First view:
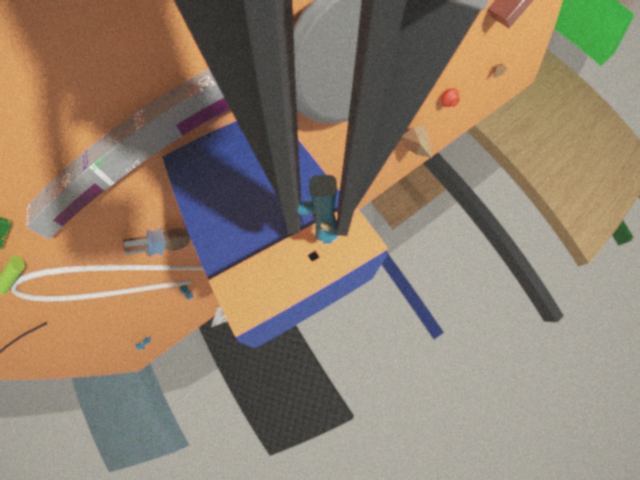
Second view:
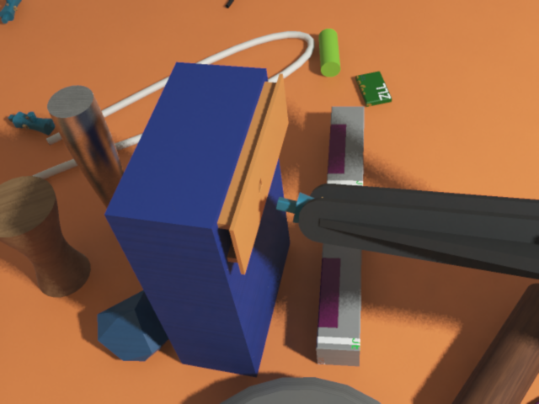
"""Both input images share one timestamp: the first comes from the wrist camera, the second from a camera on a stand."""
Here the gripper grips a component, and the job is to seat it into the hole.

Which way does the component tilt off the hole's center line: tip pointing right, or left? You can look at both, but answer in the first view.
right

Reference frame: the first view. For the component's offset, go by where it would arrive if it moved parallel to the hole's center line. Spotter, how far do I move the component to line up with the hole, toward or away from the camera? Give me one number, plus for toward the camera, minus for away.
+4.2 mm

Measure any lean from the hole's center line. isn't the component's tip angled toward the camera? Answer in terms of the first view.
yes

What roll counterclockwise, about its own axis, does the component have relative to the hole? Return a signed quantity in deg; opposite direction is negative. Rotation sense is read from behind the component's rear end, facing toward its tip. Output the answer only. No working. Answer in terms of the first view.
-30
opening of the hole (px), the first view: (313, 255)
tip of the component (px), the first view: (327, 240)
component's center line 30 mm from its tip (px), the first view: (323, 193)
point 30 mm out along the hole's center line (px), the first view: (313, 225)
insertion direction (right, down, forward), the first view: [-0.02, 0.42, 0.91]
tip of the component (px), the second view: (277, 203)
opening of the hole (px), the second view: (260, 185)
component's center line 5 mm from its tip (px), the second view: (290, 206)
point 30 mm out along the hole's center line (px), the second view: (335, 194)
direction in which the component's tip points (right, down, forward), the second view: [-0.97, -0.23, 0.07]
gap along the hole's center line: 8.7 mm
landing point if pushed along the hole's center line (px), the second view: (255, 200)
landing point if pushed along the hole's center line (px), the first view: (326, 248)
